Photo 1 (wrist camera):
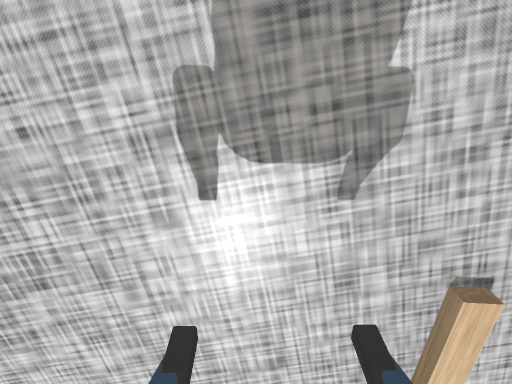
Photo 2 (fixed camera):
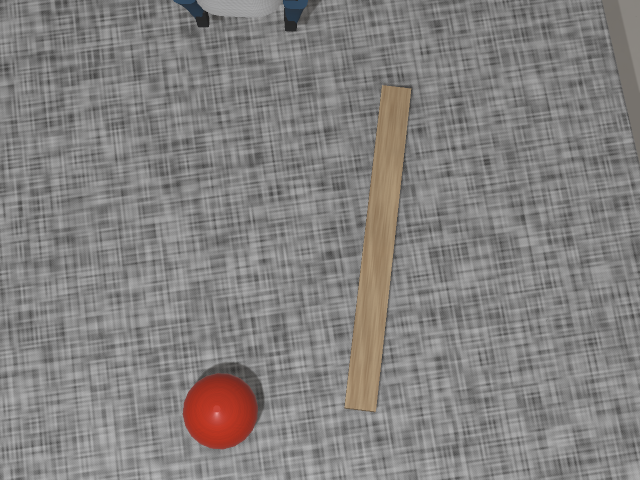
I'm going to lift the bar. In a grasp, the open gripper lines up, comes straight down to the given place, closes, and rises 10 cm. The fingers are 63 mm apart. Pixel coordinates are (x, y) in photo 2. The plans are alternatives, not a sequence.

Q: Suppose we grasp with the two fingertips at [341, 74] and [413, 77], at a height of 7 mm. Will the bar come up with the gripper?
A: No.

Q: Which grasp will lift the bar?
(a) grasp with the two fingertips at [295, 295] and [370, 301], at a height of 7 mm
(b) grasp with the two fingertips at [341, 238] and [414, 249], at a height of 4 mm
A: (b)

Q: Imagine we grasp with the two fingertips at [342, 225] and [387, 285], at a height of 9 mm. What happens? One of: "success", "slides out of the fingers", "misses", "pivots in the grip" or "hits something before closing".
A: hits something before closing

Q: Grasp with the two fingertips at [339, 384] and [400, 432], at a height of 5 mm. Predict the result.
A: It slips out as the fingers close.

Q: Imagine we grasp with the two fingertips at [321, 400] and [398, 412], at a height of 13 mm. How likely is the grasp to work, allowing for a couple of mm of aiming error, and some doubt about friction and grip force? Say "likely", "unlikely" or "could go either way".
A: could go either way
